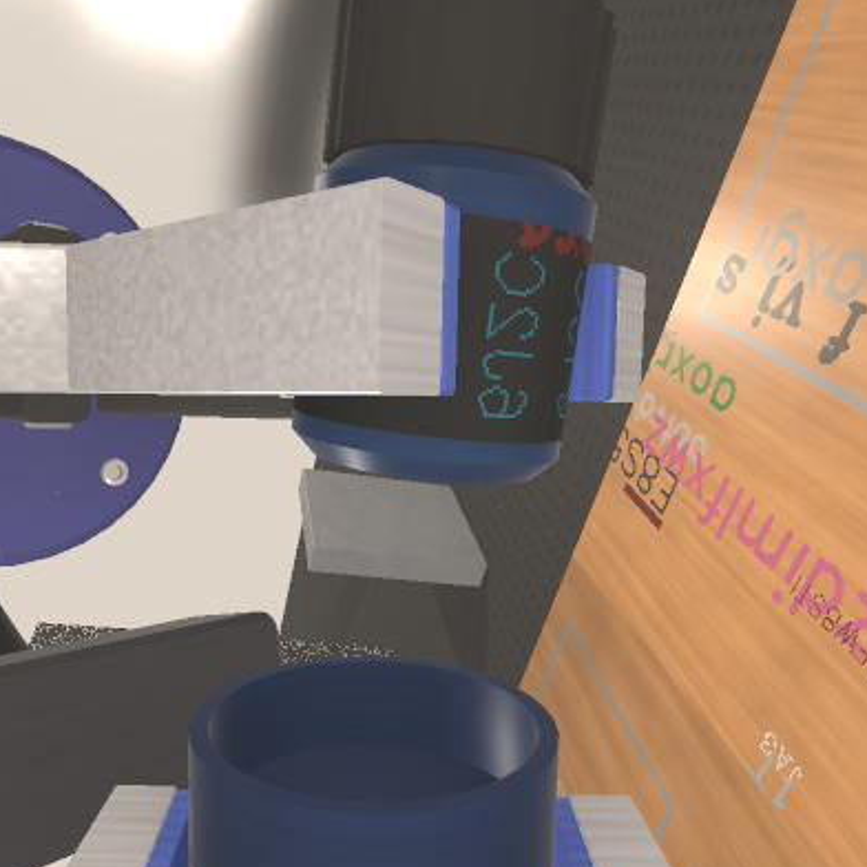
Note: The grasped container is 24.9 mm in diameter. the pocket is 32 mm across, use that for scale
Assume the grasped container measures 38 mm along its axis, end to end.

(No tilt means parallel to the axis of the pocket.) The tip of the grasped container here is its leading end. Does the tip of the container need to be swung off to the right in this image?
Yes.

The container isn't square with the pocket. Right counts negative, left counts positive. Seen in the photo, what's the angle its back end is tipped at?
-5°

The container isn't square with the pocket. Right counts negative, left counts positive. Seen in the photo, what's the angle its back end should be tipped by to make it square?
5°

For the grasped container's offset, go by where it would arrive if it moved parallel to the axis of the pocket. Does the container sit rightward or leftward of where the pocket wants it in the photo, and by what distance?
Rightward, 4.1 mm

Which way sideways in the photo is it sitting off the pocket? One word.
right

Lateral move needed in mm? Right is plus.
-4.1 mm

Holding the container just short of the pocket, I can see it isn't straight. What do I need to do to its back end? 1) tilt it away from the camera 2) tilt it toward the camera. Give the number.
1

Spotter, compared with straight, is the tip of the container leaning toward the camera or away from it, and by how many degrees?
Away from the camera, 5°
